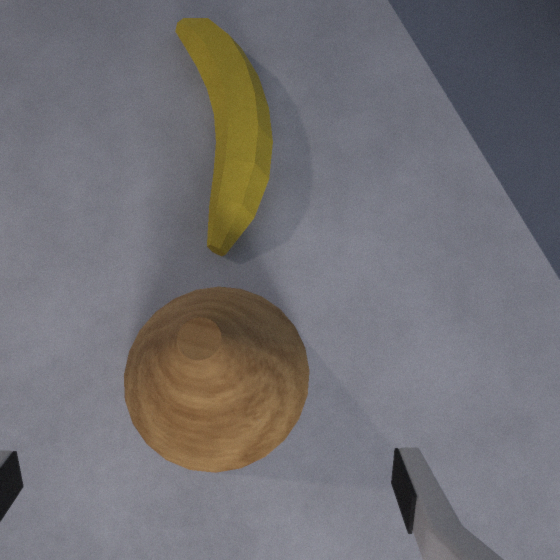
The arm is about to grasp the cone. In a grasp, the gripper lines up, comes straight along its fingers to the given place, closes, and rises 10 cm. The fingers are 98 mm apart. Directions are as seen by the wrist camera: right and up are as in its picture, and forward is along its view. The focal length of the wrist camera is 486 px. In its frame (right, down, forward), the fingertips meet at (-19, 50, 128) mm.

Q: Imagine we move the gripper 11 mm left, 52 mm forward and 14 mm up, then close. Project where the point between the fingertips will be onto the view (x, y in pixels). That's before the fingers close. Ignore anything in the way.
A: (198, 376)

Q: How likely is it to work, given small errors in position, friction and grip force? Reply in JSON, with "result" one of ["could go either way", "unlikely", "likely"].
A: {"result": "could go either way"}

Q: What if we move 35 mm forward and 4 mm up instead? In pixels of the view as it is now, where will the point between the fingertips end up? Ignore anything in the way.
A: (223, 413)

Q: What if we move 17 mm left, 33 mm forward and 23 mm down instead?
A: (171, 497)
